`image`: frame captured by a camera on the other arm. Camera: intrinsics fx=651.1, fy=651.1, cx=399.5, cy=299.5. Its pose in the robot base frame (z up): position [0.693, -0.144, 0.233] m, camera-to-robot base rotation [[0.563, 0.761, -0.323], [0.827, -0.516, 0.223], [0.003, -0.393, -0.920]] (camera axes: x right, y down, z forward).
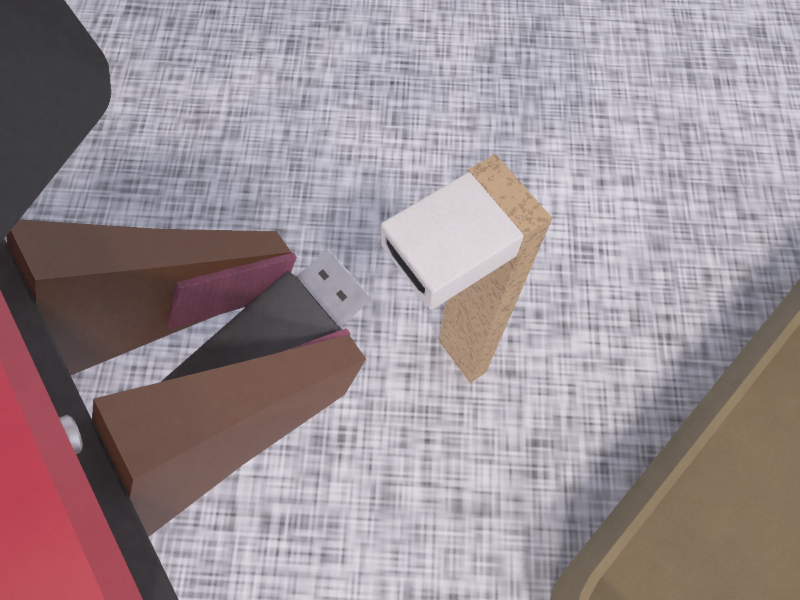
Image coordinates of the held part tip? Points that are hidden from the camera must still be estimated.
[351, 274]
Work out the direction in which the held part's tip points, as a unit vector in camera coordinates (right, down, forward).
[0.75, -0.66, 0.04]
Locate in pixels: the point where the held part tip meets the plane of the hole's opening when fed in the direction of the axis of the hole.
[396, 247]
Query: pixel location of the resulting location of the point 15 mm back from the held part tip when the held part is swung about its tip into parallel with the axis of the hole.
[288, 312]
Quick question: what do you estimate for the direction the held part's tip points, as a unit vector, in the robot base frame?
[-0.10, 0.97, 0.23]
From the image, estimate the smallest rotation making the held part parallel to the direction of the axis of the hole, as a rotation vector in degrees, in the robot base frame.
[-13, 0, -6]
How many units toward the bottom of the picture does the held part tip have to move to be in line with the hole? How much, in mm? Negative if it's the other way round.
4.6
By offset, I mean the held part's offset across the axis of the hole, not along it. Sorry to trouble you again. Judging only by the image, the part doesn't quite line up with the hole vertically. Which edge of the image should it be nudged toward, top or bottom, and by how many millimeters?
Bottom, 4.6 mm
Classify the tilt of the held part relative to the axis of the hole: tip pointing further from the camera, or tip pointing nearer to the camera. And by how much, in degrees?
10.1 degrees nearer
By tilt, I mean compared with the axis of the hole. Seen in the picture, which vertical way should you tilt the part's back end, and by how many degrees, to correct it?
Up, 10.2°
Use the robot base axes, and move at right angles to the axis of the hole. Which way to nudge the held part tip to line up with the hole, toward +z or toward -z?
-z
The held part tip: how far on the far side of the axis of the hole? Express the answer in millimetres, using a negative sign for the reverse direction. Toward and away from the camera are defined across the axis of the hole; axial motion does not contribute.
-2.0
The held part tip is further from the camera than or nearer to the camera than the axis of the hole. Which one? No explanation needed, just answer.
nearer
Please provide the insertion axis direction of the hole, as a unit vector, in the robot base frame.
[0.00, 1.00, 0.00]
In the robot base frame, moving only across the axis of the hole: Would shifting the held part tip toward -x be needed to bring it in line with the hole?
no
